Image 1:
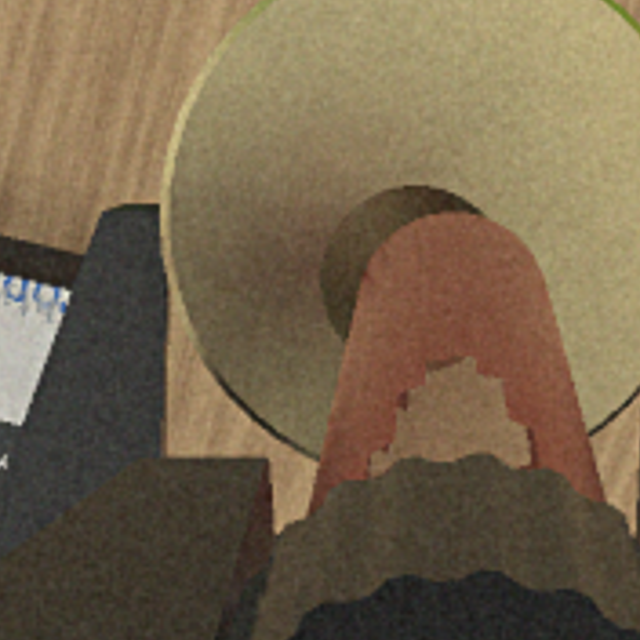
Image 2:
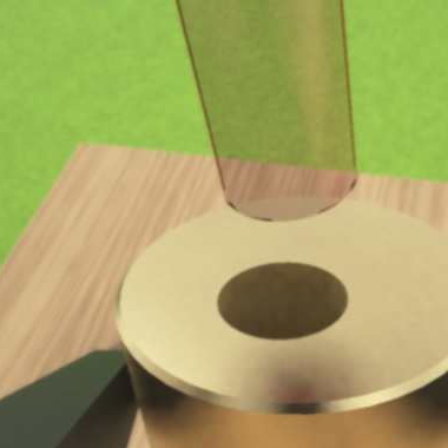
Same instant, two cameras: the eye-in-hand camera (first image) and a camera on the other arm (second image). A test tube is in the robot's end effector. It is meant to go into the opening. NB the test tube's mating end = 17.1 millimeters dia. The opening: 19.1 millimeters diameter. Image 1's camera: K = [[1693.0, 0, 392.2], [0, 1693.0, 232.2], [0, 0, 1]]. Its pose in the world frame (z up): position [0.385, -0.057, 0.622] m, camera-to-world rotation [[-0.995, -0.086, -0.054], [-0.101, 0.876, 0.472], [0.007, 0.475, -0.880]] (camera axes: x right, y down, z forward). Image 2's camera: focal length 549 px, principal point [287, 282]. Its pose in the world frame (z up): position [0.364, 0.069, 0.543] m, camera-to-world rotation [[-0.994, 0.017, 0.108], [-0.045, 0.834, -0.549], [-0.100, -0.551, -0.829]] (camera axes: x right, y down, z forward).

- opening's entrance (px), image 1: [415, 280]
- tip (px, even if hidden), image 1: [453, 303]
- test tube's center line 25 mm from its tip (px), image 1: [454, 376]
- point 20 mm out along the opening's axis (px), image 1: [437, 313]
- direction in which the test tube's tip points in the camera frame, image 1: [0.03, -0.18, 0.98]
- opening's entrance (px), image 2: [282, 297]
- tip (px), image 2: [291, 189]
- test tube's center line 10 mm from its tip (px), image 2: [278, 113]
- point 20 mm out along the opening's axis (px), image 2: [276, 167]
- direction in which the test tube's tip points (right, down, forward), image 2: [0.15, 0.78, 0.61]
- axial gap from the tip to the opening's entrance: 16.9 mm
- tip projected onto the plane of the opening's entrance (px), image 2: [294, 295]
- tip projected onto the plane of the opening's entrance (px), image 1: [432, 276]
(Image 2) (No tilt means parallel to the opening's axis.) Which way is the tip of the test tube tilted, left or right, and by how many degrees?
Right, 7 degrees
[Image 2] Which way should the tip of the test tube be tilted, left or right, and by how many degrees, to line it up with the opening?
Left, 7 degrees
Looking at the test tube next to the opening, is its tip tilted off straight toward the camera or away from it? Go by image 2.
Its tip is tilted off away from the camera.
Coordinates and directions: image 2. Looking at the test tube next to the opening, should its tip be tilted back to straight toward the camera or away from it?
Its tip should be tilted back toward the camera.
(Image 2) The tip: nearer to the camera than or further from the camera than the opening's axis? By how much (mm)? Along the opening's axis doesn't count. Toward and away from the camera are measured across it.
0.3 mm further
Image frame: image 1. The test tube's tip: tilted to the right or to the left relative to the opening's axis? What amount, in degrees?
7° right
